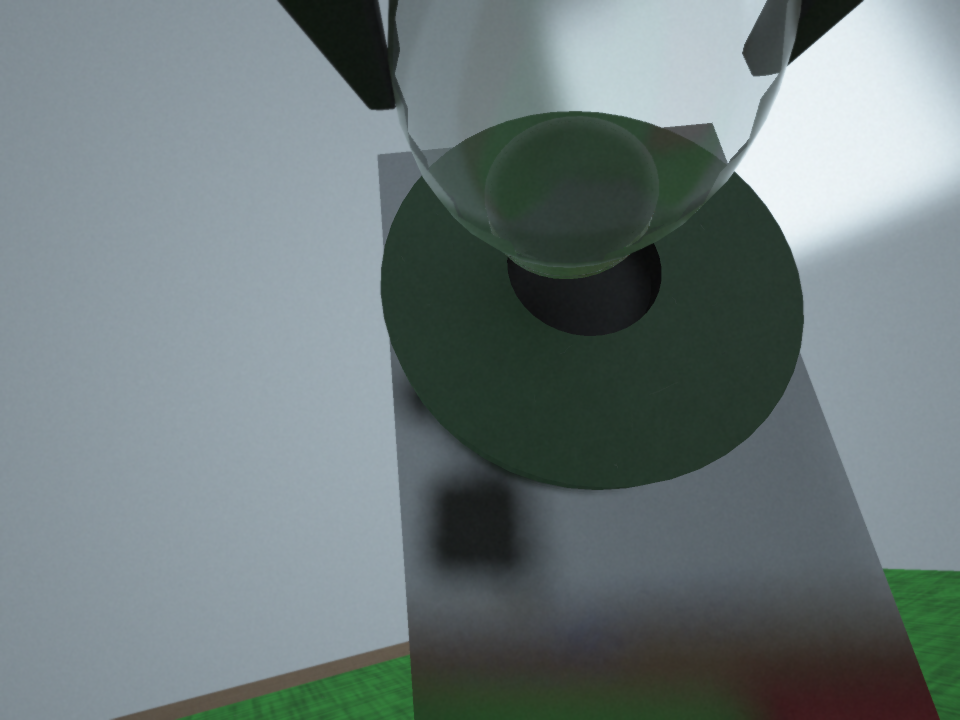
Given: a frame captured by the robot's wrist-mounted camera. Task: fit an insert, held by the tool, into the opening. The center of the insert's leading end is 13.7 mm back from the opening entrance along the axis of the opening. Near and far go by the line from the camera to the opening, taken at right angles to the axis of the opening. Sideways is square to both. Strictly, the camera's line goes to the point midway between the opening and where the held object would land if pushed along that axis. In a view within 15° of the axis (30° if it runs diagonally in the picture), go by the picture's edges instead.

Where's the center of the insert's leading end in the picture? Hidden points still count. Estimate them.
[567, 216]
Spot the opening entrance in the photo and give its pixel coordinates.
[584, 264]
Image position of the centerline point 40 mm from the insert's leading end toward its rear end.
[577, 31]
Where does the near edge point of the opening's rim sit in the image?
[561, 330]
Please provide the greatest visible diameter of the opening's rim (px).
156 px
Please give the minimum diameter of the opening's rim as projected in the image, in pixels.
133 px
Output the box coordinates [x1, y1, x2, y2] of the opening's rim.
[507, 200, 661, 335]
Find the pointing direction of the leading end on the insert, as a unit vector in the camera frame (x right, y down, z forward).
[0.16, 0.26, 0.95]
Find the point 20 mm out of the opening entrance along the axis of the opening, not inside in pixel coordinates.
[607, 209]
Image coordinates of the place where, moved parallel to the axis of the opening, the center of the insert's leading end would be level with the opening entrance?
[556, 252]
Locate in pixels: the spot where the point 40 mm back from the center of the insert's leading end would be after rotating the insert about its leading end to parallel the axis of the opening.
[629, 11]
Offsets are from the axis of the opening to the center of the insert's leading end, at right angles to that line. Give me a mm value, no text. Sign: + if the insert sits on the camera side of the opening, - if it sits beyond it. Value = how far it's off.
-0.6
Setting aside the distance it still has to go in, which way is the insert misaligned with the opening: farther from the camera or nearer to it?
Farther
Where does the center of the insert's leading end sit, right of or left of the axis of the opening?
Left
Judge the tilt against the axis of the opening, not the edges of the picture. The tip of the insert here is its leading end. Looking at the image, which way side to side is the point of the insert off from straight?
Right
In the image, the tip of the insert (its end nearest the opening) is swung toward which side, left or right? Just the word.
right
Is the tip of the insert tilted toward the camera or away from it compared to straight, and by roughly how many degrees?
Away from the camera, 7°
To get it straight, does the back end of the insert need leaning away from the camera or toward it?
Away from the camera
